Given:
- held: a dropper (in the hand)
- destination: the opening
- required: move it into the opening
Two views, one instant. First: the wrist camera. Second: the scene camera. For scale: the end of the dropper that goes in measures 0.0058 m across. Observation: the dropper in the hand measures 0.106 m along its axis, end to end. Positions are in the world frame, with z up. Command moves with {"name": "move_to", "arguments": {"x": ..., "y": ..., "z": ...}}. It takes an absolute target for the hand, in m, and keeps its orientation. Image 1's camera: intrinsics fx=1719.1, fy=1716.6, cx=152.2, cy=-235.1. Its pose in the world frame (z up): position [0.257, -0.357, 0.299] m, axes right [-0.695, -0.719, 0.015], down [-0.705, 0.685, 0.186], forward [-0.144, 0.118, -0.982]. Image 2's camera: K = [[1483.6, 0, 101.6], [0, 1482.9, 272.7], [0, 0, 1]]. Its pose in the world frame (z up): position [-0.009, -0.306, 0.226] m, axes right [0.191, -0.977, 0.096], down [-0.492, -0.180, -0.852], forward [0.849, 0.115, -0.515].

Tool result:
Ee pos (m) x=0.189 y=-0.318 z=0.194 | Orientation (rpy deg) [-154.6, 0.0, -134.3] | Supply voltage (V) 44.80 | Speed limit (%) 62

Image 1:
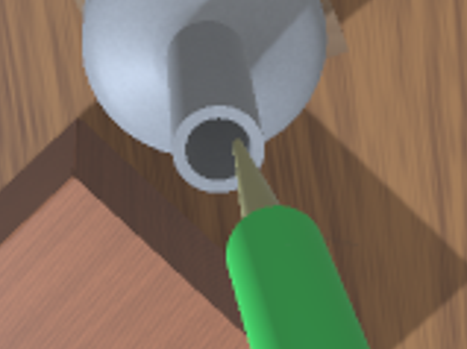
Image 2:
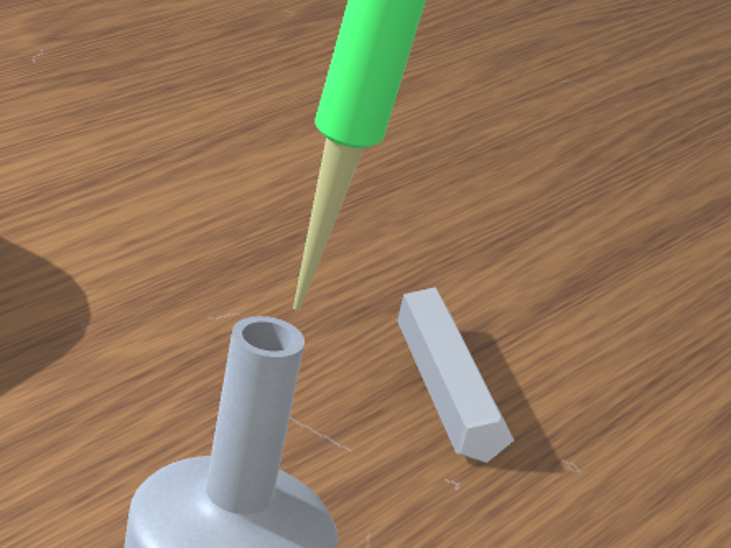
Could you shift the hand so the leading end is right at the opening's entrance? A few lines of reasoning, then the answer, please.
Now at x=0.189 y=-0.318 z=0.194
Move by x=-0.001 y=0.004 z=-0.005
x: 0.189 - 0.001 = 0.188
y: -0.318 + 0.004 = -0.314
z: 0.194 - 0.005 = 0.189
Answer: {"name": "move_to", "arguments": {"x": 0.188, "y": -0.314, "z": 0.189}}
